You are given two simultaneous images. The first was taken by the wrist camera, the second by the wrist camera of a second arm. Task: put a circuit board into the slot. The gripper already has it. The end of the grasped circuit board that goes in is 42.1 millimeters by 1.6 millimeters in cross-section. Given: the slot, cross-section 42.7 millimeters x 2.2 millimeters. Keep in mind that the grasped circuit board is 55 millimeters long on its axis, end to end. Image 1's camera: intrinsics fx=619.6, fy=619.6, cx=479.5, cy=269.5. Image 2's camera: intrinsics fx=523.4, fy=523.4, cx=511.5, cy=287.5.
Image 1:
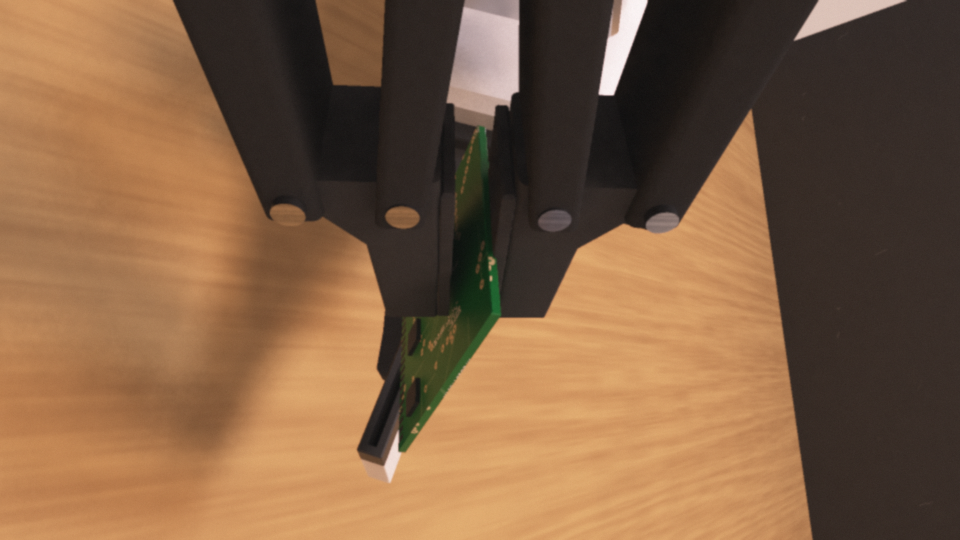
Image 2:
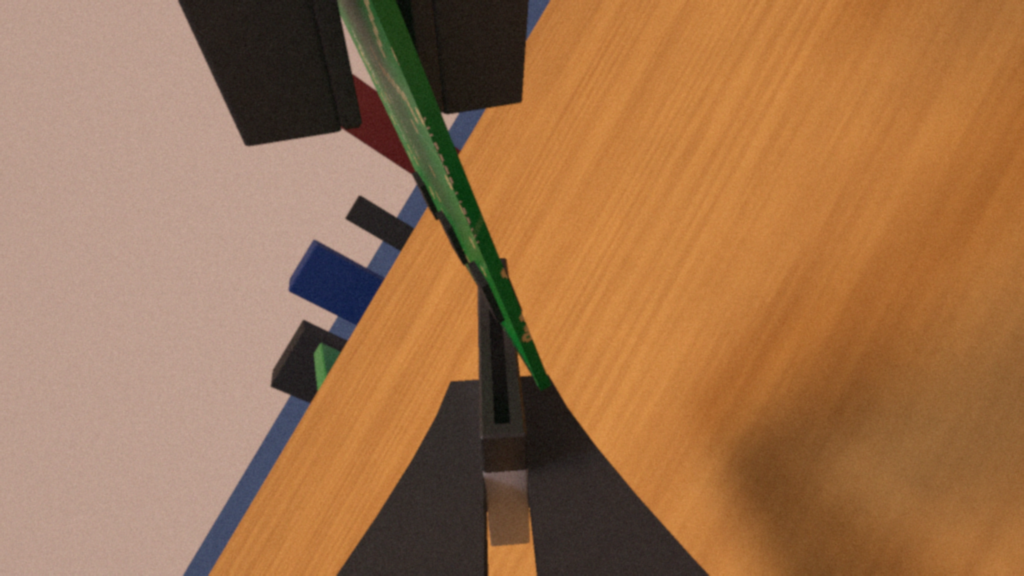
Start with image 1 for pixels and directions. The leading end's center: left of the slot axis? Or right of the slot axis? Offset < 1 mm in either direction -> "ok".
ok
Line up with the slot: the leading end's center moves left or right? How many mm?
Right, 0.6 mm
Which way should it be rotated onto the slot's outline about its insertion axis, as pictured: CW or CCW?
CW
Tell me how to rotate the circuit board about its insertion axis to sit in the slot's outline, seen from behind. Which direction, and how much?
Clockwise, 18 degrees
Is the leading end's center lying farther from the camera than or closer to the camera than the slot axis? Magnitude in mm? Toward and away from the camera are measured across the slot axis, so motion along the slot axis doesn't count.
Closer, 2.5 mm
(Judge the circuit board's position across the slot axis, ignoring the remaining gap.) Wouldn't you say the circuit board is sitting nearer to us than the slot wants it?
Yes
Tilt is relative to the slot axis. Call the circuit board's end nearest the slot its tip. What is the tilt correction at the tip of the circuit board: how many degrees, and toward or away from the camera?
3° away from the camera
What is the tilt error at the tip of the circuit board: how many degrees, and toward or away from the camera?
3° toward the camera
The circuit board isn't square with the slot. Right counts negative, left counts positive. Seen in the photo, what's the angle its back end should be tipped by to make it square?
18°
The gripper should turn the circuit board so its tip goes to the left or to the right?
So the tip goes to the right.
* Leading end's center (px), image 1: (404, 364)
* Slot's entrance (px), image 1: (405, 360)
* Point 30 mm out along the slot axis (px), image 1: (398, 299)
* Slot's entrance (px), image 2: (496, 326)
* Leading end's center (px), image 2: (490, 298)
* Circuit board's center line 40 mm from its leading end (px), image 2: (382, 61)
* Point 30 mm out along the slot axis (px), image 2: (484, 146)
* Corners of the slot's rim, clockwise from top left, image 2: (486, 262), (497, 262), (510, 423), (494, 424)
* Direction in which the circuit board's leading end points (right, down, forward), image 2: [0.27, 0.68, 0.68]
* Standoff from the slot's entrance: 4.0 mm
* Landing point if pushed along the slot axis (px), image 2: (491, 317)
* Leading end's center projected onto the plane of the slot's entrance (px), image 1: (404, 370)
